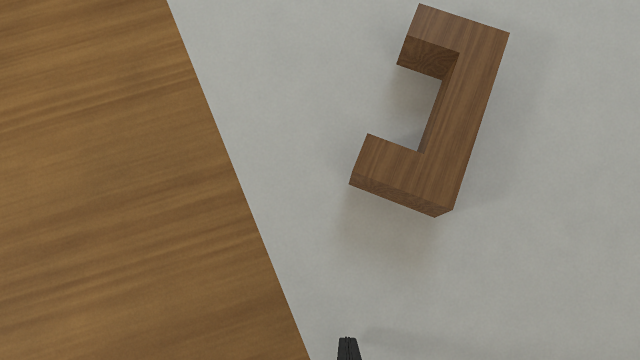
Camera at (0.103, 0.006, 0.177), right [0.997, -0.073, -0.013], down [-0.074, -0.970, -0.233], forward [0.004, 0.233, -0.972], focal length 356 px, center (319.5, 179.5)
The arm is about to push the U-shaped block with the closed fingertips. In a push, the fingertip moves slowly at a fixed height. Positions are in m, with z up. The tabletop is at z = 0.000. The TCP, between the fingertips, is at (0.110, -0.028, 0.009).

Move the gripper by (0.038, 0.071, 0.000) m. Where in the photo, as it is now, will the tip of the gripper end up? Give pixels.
(410, 178)

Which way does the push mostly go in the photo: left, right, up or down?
up

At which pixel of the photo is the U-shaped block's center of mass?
(436, 114)

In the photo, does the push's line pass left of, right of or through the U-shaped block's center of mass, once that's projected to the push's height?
Through it

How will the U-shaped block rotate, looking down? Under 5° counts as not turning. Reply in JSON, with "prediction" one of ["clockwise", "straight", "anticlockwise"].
{"prediction": "straight"}

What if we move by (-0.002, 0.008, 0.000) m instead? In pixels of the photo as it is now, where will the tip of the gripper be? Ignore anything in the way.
(342, 324)

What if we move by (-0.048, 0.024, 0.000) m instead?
(238, 293)

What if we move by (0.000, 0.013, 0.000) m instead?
(344, 311)
